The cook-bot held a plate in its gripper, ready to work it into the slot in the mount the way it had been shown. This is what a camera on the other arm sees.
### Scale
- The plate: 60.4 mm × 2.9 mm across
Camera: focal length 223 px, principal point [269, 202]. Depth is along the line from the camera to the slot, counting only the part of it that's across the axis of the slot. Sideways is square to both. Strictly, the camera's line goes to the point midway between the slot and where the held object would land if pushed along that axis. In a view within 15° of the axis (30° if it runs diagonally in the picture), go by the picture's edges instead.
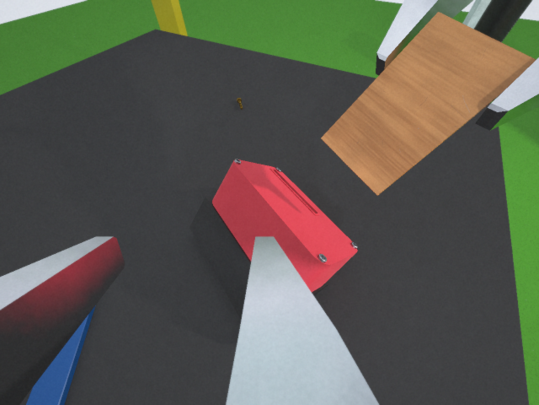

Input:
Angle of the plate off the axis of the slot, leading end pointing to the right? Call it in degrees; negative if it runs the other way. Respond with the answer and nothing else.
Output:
-8
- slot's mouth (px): [293, 189]
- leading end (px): [347, 165]
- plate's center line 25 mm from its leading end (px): [375, 138]
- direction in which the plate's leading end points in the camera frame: [-0.63, 0.66, 0.40]
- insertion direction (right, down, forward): [-0.51, 0.75, 0.42]
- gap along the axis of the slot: 45.6 mm
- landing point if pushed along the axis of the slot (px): [310, 211]
